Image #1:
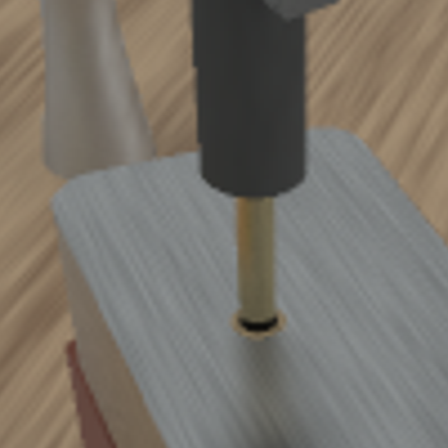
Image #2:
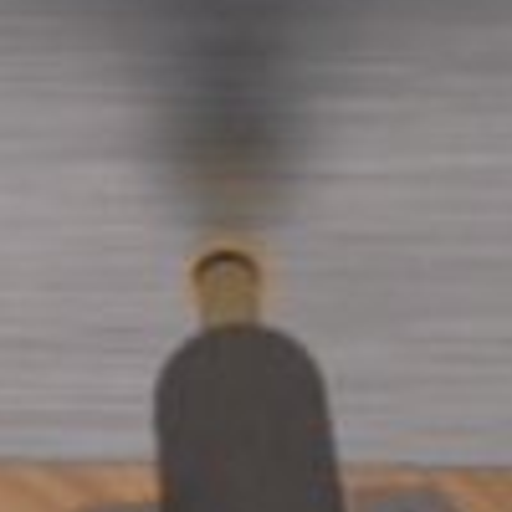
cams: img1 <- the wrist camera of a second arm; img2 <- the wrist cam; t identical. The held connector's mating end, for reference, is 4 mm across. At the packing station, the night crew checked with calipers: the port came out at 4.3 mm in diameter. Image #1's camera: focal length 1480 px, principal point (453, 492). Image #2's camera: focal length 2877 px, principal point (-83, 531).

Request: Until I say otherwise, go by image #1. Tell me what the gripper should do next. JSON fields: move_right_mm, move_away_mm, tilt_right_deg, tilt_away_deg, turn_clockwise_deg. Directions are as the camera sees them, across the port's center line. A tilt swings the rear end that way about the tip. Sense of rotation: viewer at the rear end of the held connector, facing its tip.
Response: {"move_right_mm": 0.0, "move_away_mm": 0.0, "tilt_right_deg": -2, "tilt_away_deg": 1, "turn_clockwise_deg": 0}
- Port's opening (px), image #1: (258, 321)
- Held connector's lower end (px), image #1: (257, 315)
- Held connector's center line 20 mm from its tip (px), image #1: (253, 151)
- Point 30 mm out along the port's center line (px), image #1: (240, 62)
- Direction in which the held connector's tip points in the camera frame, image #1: [-0.07, 0.72, 0.69]
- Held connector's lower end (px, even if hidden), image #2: (226, 284)
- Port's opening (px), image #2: (226, 279)
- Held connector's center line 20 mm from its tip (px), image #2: (241, 415)
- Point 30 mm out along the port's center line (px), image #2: (234, 496)
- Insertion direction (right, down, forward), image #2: [0.08, -0.49, 0.87]
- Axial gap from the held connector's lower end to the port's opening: 0.8 mm
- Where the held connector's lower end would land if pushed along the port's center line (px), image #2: (226, 279)
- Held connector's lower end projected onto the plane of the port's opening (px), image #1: (258, 321)

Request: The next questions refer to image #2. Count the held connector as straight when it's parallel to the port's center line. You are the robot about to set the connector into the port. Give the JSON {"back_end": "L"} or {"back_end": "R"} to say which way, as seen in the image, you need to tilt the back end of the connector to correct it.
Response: {"back_end": "L"}

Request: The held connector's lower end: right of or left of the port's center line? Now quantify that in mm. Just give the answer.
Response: 0.0 mm
